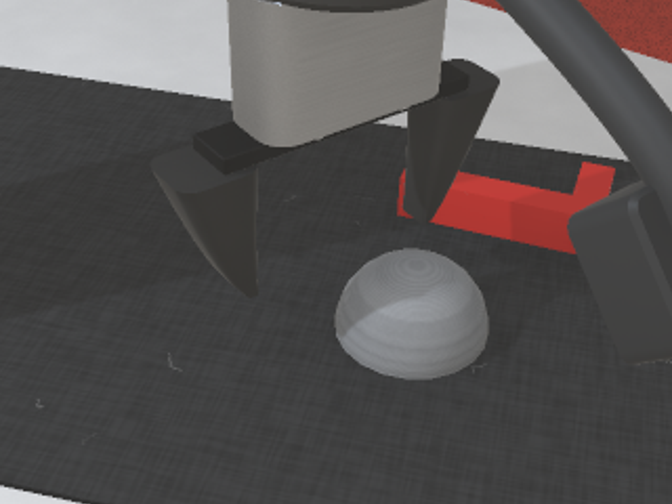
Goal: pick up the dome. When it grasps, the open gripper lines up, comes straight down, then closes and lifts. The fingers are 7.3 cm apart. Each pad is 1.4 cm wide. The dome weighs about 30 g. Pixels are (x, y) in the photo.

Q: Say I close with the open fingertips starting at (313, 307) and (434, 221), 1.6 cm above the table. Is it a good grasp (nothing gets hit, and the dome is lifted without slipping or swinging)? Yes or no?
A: No
